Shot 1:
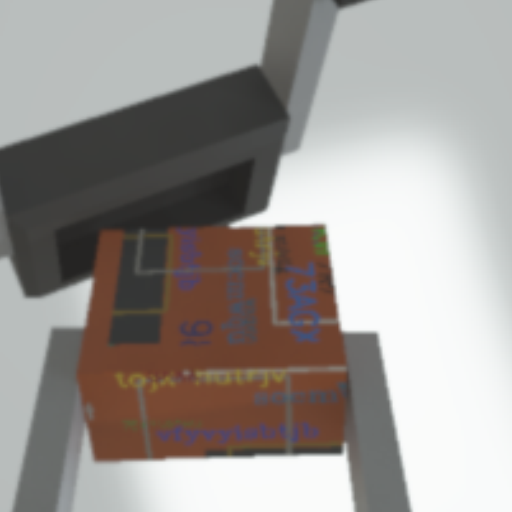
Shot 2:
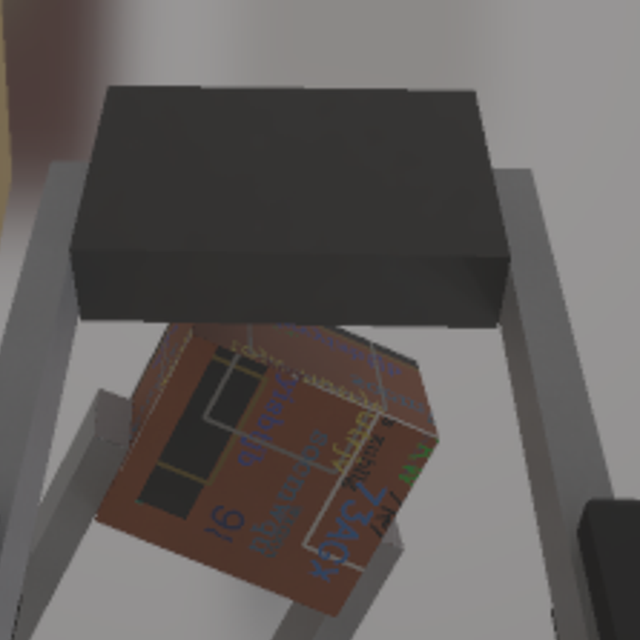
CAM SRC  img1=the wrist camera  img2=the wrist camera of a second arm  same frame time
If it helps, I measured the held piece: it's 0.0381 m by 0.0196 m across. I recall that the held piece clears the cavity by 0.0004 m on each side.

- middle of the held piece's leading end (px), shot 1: (216, 270)
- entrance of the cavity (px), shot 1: (157, 221)
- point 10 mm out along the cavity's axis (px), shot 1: (179, 264)
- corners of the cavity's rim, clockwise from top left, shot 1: (54, 230), (255, 157), (244, 213), (61, 282)
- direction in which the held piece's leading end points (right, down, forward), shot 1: [0.00, -0.58, 0.82]
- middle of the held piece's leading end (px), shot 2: (313, 348)
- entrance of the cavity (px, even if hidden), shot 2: (286, 243)
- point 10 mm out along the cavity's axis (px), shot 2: (285, 289)
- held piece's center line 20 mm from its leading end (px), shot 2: (253, 457)
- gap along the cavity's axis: 16 mm
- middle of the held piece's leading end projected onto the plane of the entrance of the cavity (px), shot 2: (315, 275)
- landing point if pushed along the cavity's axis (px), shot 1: (178, 198)
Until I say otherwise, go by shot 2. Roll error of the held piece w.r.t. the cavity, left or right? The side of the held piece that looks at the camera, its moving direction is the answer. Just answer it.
left
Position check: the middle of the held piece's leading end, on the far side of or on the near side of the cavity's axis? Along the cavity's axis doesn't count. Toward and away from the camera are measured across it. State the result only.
near side
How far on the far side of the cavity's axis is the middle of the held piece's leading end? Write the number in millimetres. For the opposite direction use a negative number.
-6
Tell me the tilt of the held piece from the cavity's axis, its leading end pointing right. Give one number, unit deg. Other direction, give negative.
25.3
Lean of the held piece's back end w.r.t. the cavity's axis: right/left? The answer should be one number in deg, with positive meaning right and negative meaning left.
-25.3
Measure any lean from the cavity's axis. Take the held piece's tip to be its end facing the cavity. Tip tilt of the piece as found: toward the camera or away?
As found, the tip is tilted 24.2° away from the camera.
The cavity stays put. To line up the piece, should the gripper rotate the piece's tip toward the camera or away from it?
Rotate the tip 24.2° toward the camera.
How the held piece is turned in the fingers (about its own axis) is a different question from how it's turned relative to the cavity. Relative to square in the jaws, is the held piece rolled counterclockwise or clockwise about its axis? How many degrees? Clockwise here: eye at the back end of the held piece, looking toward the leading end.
3.5° counterclockwise
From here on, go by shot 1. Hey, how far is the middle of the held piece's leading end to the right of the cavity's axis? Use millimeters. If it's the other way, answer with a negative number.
5
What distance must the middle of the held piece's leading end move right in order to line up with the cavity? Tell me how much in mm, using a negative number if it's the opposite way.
-5
